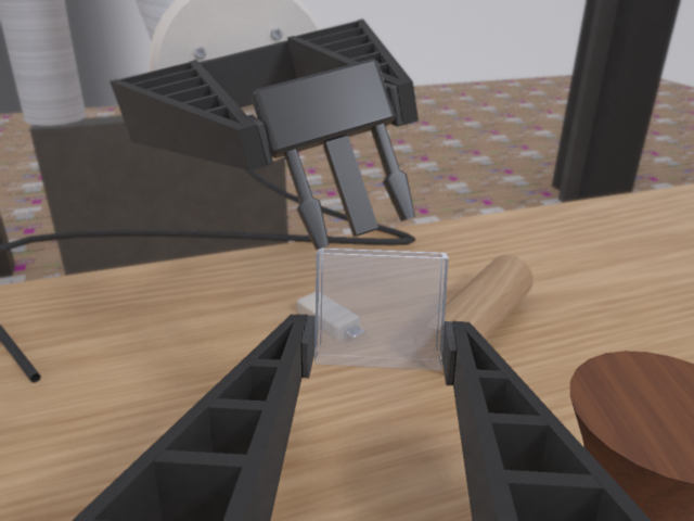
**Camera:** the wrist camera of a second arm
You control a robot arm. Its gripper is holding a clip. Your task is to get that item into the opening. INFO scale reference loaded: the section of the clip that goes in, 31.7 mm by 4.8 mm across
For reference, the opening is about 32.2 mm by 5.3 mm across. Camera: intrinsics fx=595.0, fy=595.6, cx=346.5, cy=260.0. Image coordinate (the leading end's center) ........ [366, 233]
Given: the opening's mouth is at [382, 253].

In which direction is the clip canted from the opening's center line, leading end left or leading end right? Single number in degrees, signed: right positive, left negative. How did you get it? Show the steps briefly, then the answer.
Leading end at [366, 233]
30 mm back along its center line: [330, 127]
If it were straight, that would be at [369, 119]
The difference has a component of 39.5 px left
At about 3.77 px/mm, that's 39.5 / 3.77 = 10.5 mm
Its rear end leans asin(10.5 / 30) = 20° that way, so its leading end points right
Answer: 20
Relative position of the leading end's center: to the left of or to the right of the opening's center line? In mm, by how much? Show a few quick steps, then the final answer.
Leading end at [366, 233], opening at [382, 253]
Gap along the axis ≈ 4.7 mm
Pushed straight in, it lands at [365, 250]
Its miss has a component of 16.6 px left
Scale that way ≈ 3.7 px/mm
Offset = 16.6 / 3.7 = 4.5 mm
Answer: 4.5 mm left
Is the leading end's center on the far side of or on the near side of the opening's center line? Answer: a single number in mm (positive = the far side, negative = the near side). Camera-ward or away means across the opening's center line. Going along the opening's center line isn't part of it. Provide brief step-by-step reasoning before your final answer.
Leading end at [366, 233], opening at [382, 253]
Gap along the axis ≈ 4.7 mm
Pushed straight in, it lands at [365, 250]
Its miss has a component of 2.0 px to the far side
Scale that way ≈ 0.71 px/mm
Offset = 2.0 / 0.71 = 2.8 mm
Answer: 2.8
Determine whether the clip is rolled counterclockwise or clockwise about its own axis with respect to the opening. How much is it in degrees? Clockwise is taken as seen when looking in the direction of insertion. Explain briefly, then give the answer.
Across its leading end, its midline runs from [316, 249] to [413, 217]
Matched to the opening, that would run from [316, 249] to [416, 216]
So it's rolled about 18° counterclockwise
Answer: 18° counterclockwise
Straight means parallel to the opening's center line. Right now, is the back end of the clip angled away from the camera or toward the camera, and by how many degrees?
Away from the camera, 9 degrees
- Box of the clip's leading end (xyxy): [315, 216, 416, 250]
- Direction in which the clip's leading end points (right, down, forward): [0.32, 0.95, 0.03]
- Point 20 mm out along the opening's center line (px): [384, 177]
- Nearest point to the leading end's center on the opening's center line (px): [382, 235]
